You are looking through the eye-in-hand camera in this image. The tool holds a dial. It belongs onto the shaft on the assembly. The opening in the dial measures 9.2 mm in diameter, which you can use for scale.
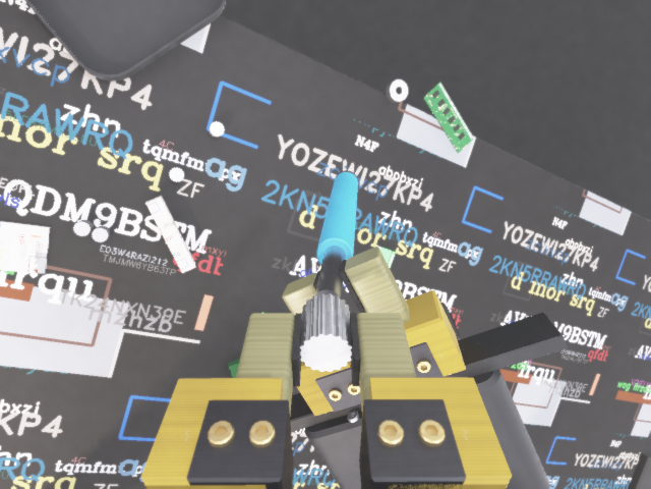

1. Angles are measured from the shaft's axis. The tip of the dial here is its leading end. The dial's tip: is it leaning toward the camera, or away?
toward
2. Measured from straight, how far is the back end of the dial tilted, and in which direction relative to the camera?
5°, away from the camera
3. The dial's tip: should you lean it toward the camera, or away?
away
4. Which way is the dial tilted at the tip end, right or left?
Left
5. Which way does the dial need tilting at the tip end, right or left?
Right
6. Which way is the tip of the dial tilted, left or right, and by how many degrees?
Left, 6 degrees
